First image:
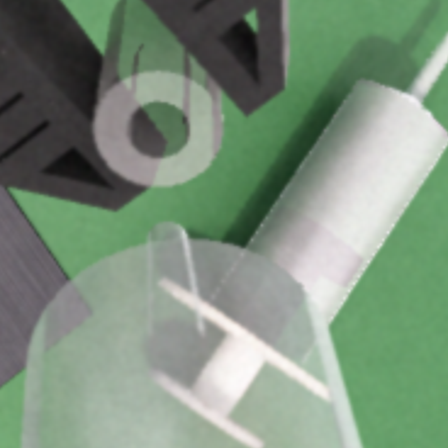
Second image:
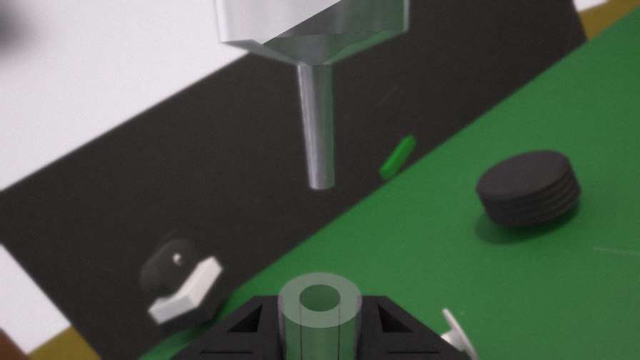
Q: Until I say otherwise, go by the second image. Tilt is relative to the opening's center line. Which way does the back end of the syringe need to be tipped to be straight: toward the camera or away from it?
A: The back end needs to be tipped toward the camera.

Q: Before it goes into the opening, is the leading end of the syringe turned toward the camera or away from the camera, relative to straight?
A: toward

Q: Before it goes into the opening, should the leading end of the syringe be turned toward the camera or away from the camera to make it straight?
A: away

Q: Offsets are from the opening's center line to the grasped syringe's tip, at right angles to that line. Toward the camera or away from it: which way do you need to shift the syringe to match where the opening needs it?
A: Toward

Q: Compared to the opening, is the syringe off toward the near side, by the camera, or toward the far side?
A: Toward the far side, 2.0 mm.

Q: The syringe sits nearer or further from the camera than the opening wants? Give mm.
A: Further, 2.0 mm.

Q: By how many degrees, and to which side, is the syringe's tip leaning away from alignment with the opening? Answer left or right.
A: 3 degrees, right

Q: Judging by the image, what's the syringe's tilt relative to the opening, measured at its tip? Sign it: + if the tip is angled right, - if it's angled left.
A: 3°
